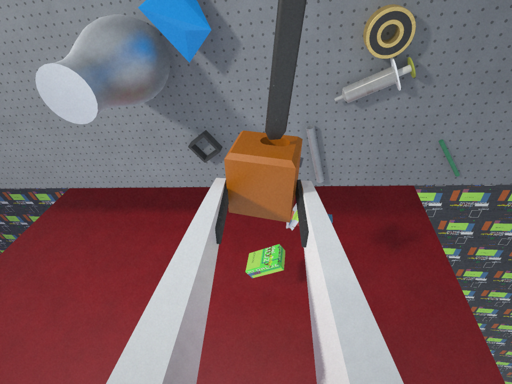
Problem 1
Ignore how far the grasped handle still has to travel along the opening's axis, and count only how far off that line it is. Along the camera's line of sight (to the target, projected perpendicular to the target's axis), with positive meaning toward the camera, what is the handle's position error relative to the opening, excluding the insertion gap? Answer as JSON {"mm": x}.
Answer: {"mm": 5}

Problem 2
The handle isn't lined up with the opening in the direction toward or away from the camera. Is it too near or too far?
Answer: Too near

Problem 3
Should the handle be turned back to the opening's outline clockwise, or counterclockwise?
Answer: clockwise

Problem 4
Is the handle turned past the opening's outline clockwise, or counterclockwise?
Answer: counterclockwise

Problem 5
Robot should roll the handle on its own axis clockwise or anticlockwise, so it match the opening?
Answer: clockwise

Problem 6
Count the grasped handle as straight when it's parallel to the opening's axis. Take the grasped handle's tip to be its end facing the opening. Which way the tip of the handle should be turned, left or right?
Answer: It should be turned to the right.

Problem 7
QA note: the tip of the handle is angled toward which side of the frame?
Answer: Left
